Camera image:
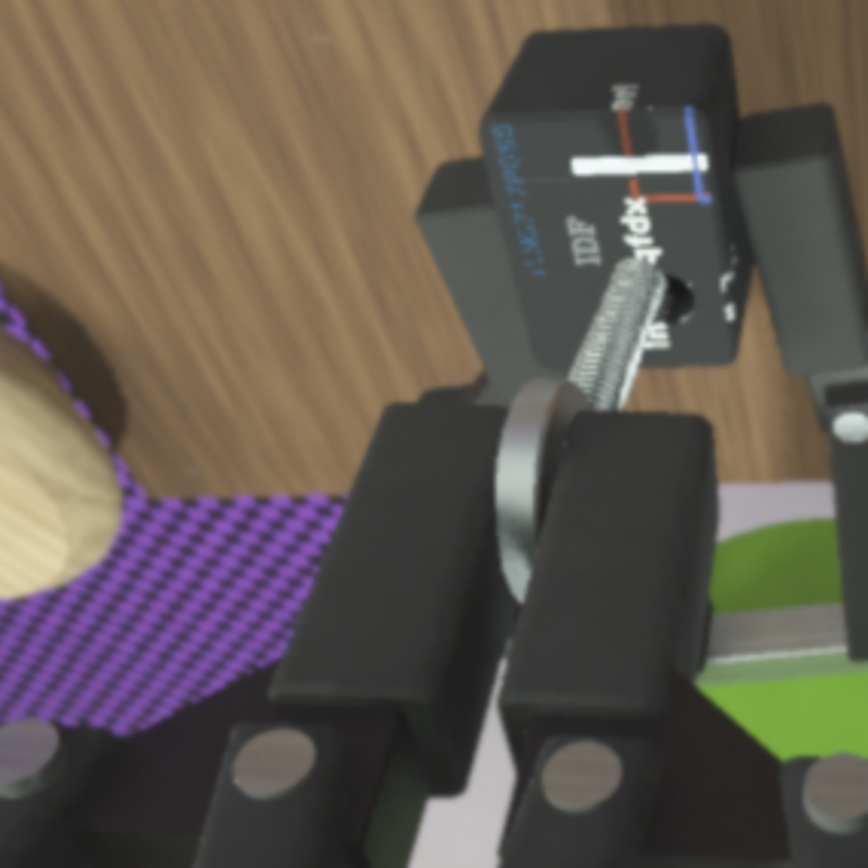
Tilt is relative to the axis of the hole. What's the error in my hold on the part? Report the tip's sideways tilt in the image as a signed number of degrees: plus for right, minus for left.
3°

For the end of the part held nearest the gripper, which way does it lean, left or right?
left

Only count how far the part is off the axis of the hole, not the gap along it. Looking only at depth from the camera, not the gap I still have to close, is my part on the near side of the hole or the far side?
It's on the near side.

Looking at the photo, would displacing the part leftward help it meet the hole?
No
